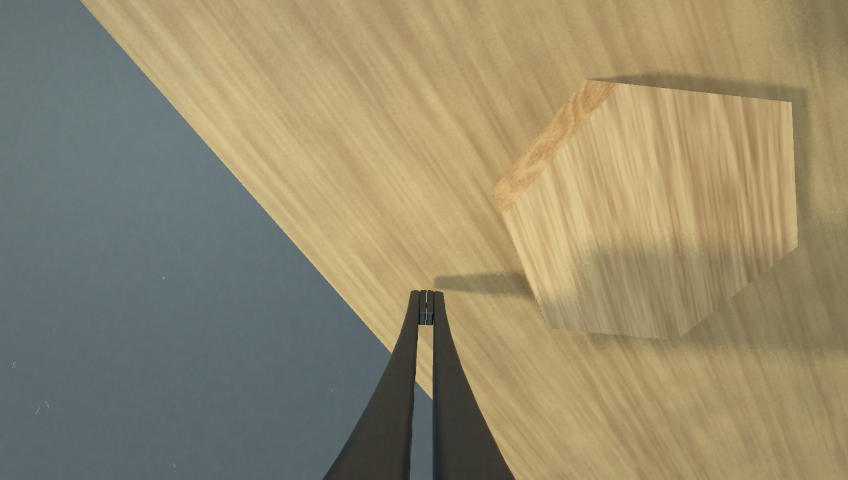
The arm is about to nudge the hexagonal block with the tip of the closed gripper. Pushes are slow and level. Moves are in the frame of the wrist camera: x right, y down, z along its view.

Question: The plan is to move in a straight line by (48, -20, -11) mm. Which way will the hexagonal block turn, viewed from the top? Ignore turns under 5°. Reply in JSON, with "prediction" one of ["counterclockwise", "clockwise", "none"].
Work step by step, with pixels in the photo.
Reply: The push goes from (426, 295) to (564, 241).
In the photo, it goes mostly right.
The center of mass is at (632, 215). Projected to the push's height, it's at (627, 212).
The push's line passes through the center of mass.
Pushing right, through the center of mass, slides it with almost no turn.
Answer: {"prediction": "none"}
